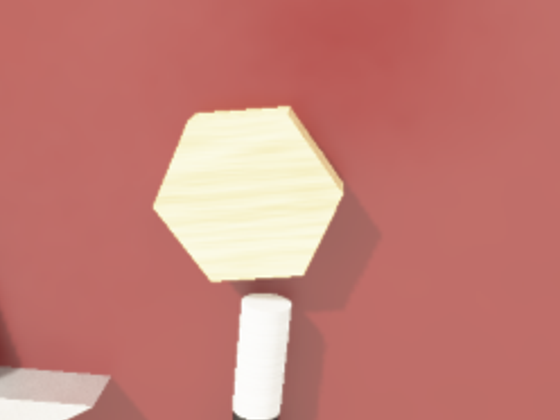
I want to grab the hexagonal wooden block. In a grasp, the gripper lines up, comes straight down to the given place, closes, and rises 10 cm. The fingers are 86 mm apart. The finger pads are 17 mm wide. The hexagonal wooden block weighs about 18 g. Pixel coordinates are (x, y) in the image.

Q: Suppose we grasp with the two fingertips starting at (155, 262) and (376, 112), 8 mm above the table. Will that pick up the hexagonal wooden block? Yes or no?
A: Yes
